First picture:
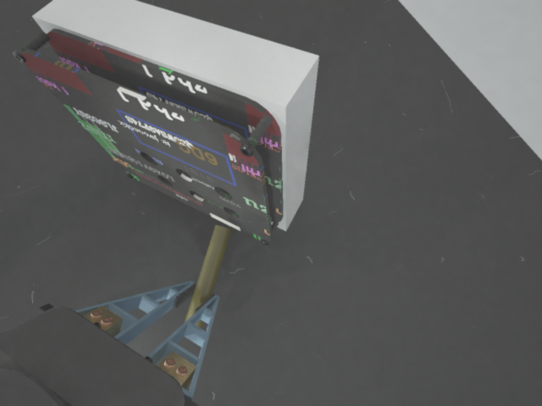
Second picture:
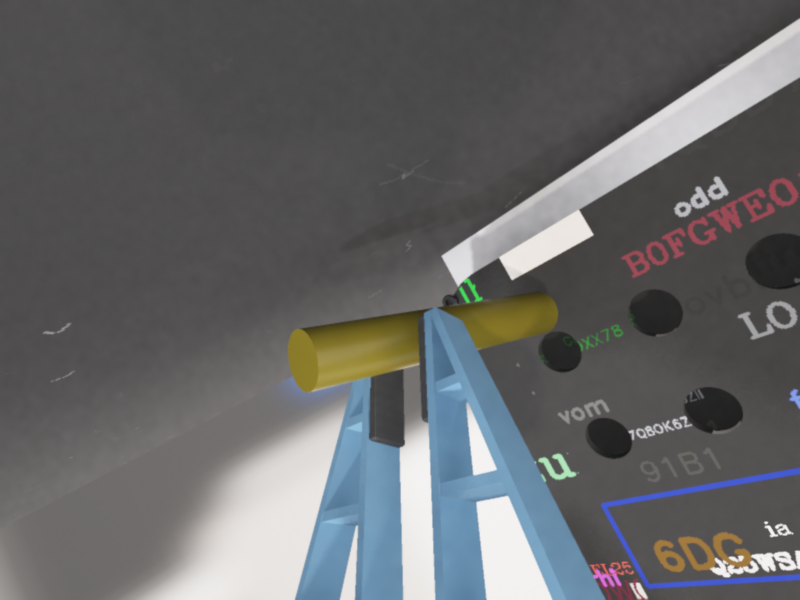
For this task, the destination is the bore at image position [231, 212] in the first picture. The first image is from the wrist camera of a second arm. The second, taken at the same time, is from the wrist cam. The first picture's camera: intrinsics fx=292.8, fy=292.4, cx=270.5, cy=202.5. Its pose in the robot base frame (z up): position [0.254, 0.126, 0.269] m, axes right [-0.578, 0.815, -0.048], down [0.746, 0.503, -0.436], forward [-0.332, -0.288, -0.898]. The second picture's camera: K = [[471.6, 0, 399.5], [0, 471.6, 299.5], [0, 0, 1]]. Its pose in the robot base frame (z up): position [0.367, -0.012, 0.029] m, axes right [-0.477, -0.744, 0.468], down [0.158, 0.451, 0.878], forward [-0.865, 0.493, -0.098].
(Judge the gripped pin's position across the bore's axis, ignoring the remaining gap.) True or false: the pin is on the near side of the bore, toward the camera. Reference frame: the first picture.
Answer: False

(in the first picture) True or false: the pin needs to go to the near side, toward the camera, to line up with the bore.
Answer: True

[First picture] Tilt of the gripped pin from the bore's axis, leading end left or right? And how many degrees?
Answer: 15° left

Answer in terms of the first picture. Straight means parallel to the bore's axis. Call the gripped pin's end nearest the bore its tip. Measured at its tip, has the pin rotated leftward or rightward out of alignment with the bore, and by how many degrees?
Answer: Leftward, 15°

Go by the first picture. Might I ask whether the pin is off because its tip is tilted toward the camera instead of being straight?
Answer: Yes

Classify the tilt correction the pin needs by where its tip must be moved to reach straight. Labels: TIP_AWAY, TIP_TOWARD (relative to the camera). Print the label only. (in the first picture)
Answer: TIP_AWAY

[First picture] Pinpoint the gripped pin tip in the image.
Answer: (223,227)

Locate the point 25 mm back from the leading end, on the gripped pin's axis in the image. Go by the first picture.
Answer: (214,256)

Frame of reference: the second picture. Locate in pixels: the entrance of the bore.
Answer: (559,352)

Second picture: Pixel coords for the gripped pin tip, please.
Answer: (539,312)

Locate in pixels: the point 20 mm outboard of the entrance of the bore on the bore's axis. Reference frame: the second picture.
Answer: (540,371)

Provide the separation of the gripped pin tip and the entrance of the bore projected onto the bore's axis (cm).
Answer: 1.0

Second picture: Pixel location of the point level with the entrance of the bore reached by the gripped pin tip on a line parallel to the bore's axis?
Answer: (549,305)

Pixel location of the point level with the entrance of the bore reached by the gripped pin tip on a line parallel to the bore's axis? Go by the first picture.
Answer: (229,217)

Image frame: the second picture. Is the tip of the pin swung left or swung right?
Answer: It's swung right.

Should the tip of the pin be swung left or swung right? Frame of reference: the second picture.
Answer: It should be swung left.
